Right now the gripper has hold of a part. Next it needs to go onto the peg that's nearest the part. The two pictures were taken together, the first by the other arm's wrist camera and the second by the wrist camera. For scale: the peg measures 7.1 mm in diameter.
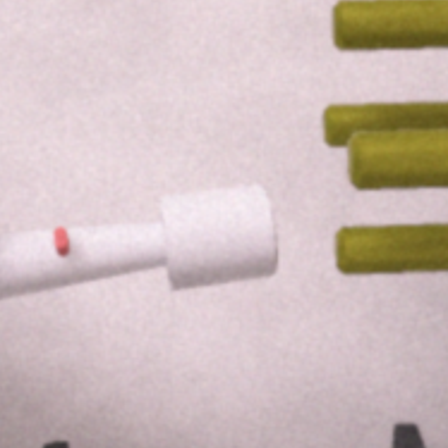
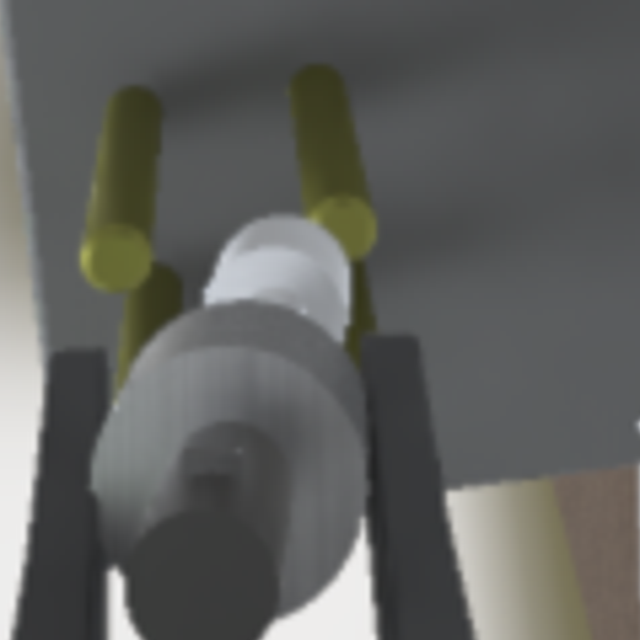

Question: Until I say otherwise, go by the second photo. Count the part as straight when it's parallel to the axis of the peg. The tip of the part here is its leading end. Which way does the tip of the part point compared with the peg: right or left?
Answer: Right

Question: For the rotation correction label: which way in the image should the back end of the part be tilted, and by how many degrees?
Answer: Right, 5°

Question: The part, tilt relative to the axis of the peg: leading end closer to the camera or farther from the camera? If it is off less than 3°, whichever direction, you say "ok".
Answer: farther

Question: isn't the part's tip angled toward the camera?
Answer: no

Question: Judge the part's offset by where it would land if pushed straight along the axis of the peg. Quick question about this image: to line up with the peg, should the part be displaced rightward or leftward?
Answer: It should be displaced rightward.
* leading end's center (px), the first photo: (267, 229)
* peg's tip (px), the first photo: (336, 251)
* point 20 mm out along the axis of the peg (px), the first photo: (196, 255)
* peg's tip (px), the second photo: (342, 233)
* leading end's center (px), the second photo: (283, 282)
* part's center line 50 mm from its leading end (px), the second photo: (237, 455)
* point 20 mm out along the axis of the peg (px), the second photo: (357, 315)
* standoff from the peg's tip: 0.0098 m
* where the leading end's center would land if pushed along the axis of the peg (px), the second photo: (280, 243)
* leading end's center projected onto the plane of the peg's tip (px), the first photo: (339, 227)
